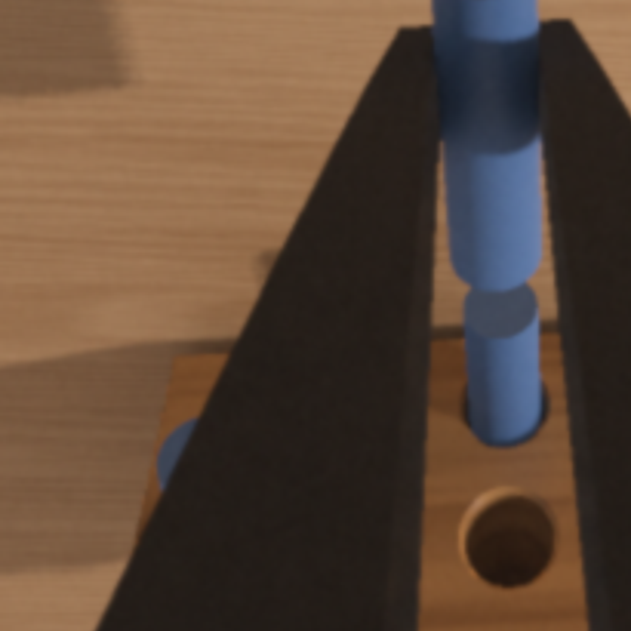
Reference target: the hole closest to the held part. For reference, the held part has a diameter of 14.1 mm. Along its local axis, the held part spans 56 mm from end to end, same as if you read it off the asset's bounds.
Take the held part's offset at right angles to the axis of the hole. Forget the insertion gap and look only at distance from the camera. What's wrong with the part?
Too far from the camera.

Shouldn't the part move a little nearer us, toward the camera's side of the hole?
Yes
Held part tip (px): (495, 251)
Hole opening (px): (509, 536)
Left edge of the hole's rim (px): (463, 539)
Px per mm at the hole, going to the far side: 5.7
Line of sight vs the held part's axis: 39°
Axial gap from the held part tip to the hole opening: 7.48 cm
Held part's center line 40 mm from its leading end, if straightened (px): (486, 52)
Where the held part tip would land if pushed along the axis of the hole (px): (507, 531)
